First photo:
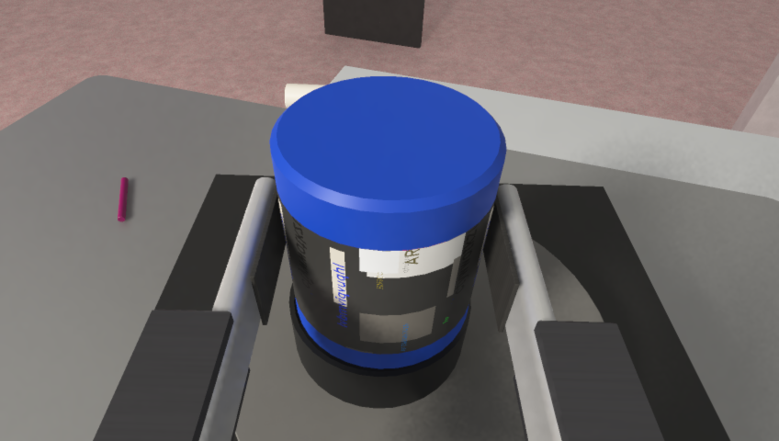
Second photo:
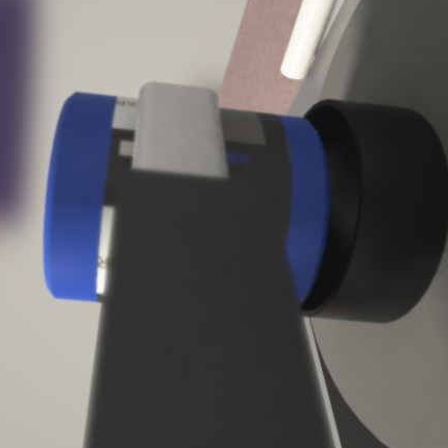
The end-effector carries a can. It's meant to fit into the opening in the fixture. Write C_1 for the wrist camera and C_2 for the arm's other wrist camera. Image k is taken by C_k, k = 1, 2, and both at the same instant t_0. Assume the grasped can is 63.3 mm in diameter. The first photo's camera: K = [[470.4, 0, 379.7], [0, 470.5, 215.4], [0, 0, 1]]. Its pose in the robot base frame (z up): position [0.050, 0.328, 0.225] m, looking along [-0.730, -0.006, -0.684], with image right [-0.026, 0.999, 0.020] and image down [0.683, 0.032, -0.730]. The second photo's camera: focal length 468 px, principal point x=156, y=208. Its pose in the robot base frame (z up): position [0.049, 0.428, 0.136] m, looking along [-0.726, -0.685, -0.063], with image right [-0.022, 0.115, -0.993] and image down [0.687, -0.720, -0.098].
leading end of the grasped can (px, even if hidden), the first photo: x=382, y=293
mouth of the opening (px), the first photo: x=380, y=292
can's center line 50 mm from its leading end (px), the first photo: x=386, y=190
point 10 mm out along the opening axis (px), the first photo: x=380, y=276
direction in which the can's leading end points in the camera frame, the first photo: [-0.02, 0.73, 0.68]
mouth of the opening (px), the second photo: x=307, y=207
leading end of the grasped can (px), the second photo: x=288, y=217
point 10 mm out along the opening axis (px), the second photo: x=278, y=205
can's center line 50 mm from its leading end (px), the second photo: x=133, y=202
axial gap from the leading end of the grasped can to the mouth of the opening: 8 mm
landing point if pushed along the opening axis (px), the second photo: x=313, y=220
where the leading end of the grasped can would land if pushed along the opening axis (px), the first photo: x=381, y=306
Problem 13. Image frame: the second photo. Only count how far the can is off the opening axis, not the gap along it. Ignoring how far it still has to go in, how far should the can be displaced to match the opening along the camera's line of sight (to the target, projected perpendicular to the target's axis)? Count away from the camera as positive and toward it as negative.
+5 mm
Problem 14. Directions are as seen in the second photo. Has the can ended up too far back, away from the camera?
No
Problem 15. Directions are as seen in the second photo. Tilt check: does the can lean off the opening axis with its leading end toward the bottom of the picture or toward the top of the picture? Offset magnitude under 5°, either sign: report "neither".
neither
